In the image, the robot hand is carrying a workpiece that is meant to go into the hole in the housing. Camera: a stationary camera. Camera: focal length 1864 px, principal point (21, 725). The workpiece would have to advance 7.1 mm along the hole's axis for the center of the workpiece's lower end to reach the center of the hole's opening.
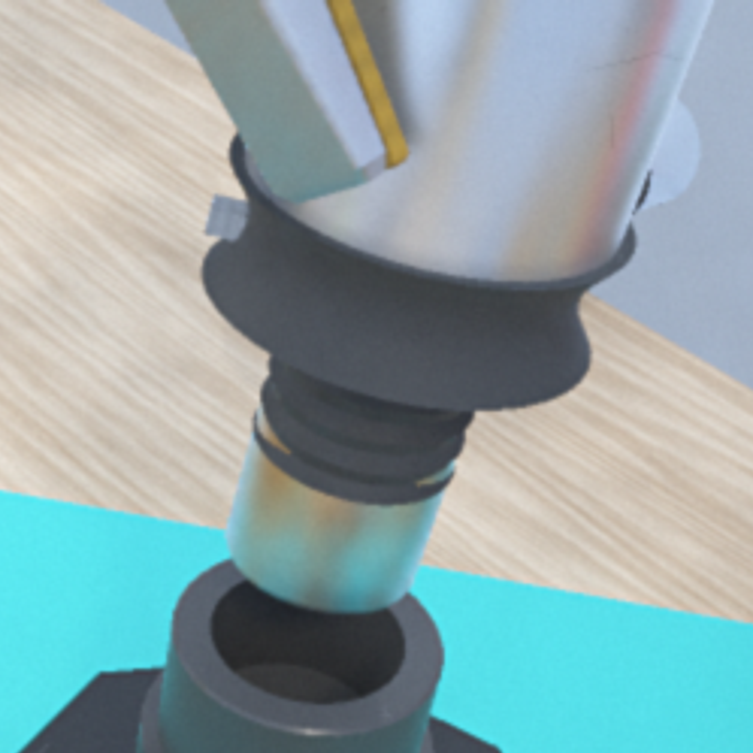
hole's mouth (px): (307, 634)
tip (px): (318, 559)
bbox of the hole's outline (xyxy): [210, 570, 405, 703]
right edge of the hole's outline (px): (405, 654)
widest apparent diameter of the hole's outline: 197 px
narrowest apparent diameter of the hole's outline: 130 px
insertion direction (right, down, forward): [-0.05, 0.70, 0.72]
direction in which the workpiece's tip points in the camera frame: [-0.15, 0.76, 0.63]
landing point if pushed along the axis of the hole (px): (307, 606)
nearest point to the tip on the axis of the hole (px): (318, 586)

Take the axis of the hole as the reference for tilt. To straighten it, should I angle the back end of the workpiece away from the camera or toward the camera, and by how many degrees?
Toward the camera, 7 degrees

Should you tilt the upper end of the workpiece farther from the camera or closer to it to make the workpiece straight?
closer

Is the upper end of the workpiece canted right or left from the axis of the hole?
right

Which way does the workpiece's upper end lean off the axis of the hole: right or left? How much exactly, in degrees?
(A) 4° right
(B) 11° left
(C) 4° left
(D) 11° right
A

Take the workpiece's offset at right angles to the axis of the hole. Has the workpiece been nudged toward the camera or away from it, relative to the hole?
Away from it

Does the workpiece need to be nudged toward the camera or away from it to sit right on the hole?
Toward it
